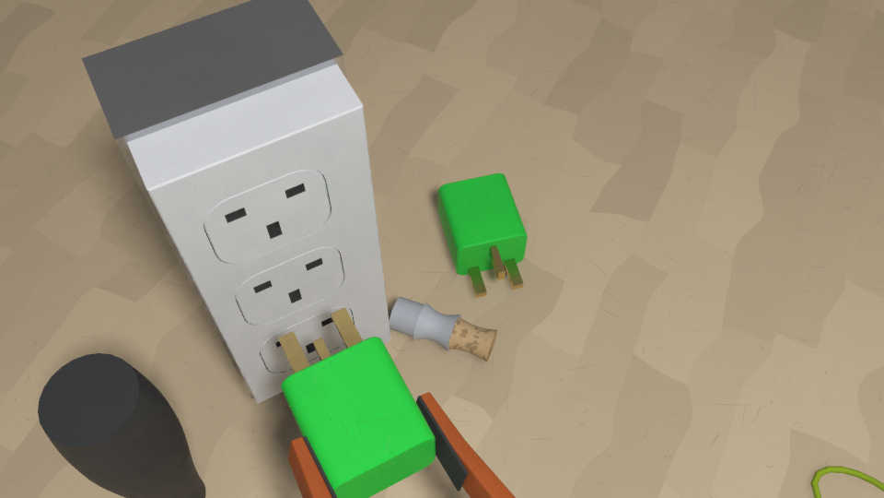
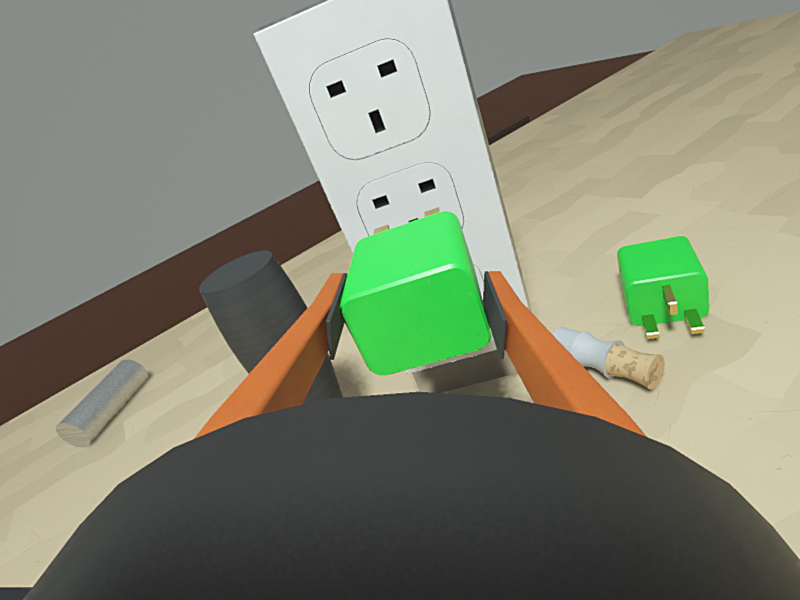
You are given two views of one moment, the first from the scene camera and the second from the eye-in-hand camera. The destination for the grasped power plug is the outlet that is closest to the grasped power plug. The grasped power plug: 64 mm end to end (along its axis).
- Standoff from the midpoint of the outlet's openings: 21.5 mm
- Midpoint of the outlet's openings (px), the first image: (292, 287)
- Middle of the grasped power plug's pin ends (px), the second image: (415, 241)

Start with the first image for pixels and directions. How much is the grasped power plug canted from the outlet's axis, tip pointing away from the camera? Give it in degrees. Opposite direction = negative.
0
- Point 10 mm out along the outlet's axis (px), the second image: (410, 221)

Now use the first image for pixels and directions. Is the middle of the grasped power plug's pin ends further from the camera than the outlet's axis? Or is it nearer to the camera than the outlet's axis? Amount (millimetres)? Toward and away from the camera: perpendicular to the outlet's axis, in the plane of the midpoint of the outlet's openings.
5.4 mm further

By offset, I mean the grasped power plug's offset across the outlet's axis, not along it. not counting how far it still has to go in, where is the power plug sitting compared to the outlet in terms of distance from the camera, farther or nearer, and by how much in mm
farther, 5.4 mm
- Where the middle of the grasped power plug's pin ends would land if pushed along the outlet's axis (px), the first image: (295, 293)
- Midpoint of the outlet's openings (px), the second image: (410, 213)
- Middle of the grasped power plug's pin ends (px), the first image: (315, 334)
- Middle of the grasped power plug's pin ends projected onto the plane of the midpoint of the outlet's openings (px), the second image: (415, 223)

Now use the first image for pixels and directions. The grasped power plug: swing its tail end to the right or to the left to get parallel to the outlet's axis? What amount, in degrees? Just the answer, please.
0 deg
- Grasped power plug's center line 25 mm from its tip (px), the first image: (341, 386)
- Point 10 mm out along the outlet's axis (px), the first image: (302, 306)
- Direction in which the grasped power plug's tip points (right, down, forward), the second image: [0.02, -0.51, 0.86]
